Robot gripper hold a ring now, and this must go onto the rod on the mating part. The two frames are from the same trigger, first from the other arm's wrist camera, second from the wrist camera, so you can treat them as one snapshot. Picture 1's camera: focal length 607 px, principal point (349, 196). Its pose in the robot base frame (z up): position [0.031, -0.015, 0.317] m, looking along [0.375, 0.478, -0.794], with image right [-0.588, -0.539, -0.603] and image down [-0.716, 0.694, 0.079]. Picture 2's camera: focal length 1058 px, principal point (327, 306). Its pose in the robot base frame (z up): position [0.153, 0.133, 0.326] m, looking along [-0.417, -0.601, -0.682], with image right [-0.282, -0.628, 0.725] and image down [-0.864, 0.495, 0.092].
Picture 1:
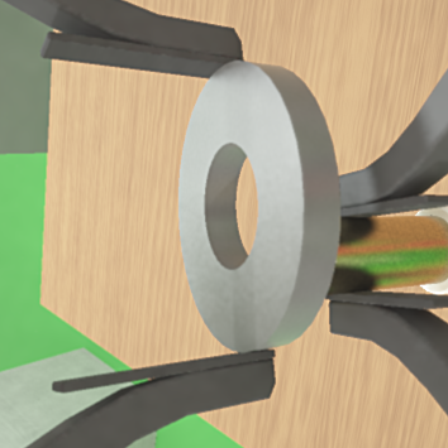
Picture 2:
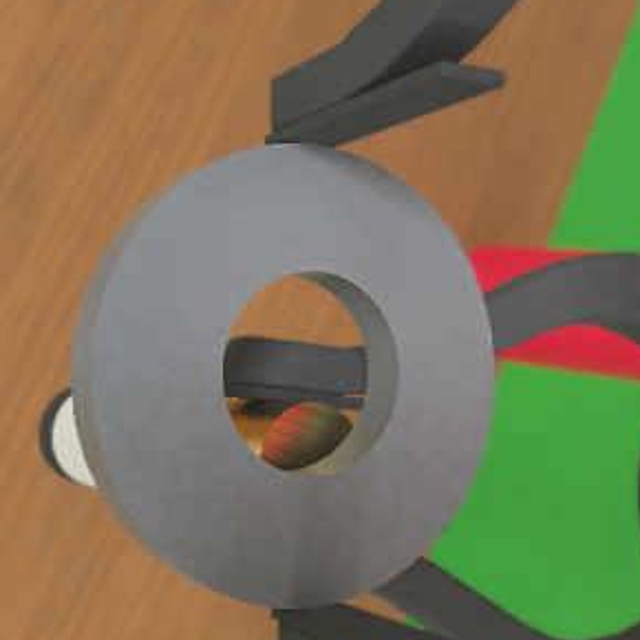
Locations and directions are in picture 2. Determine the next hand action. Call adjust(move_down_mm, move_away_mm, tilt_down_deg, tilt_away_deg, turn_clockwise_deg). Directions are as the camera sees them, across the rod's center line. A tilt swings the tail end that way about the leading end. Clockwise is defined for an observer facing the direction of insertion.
adjust(11.5, 7.0, -1, 0, 0)

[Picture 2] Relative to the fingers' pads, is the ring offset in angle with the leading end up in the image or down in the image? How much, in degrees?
up, 1°
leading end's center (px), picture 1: (262, 205)
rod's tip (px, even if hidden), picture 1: (297, 257)
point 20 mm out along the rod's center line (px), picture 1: (203, 263)
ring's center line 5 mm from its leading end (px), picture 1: (240, 206)
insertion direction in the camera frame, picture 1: [0.81, 0.01, 0.58]
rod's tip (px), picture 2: (312, 460)
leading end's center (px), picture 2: (286, 372)
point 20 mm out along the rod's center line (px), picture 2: (396, 470)
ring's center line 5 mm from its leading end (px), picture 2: (305, 372)
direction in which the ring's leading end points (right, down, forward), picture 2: [-0.52, 0.05, 0.86]
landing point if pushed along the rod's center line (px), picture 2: (273, 373)
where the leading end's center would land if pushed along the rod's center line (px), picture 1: (277, 205)

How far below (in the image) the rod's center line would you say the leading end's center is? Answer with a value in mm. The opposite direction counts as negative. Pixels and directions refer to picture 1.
-11.0

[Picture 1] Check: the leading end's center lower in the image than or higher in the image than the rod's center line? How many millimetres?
higher, 11.0 mm
